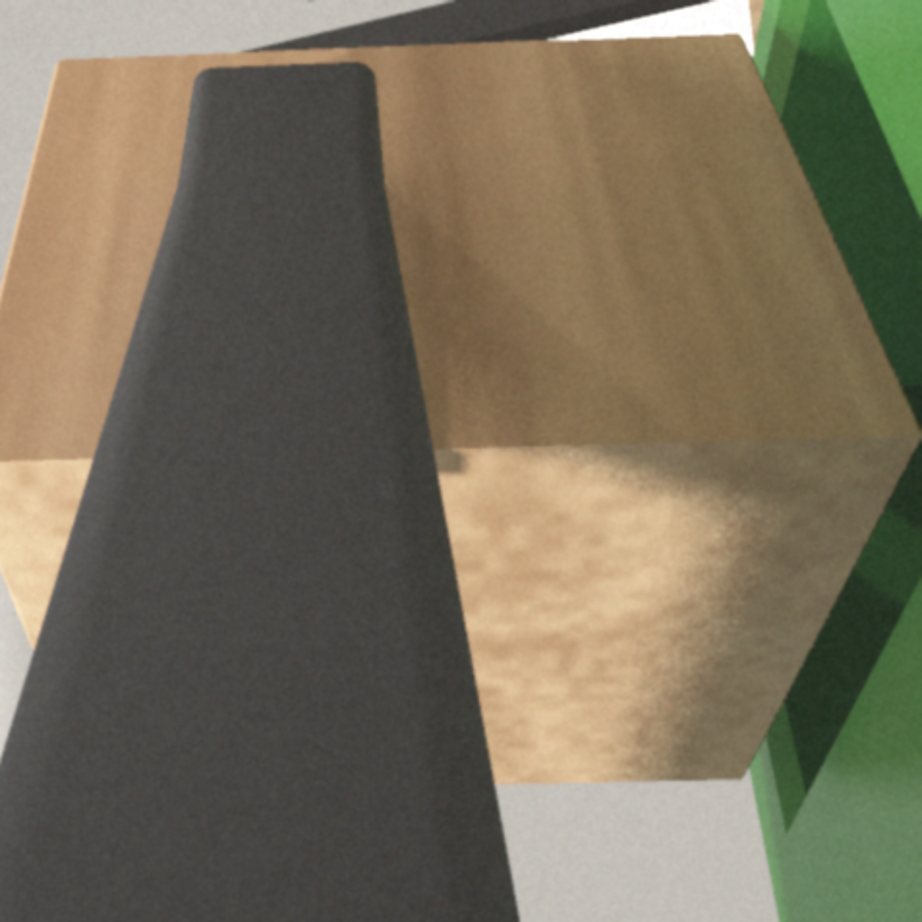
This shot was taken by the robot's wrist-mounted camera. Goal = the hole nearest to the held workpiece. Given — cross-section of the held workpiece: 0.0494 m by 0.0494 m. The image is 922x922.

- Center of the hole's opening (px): (791, 396)
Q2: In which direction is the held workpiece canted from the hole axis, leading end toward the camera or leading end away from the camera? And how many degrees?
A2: 4.2° away
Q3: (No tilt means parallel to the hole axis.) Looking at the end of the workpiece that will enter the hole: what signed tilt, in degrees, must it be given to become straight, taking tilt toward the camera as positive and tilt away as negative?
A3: 4.2°
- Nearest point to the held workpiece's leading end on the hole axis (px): (744, 397)
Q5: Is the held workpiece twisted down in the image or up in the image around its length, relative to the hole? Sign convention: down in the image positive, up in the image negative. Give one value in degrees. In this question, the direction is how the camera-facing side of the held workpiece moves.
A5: 0.0
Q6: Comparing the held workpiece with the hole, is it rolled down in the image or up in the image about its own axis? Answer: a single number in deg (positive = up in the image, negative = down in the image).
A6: 0.0
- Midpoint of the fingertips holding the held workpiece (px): (303, 387)
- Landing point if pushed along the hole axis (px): (791, 414)
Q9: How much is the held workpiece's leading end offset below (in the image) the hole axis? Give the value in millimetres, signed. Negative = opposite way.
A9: 1.6
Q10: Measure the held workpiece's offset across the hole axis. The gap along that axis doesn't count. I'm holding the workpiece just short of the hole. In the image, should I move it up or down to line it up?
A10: up
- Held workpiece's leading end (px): (745, 414)
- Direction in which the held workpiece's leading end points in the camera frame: [1.00, -0.03, -0.03]
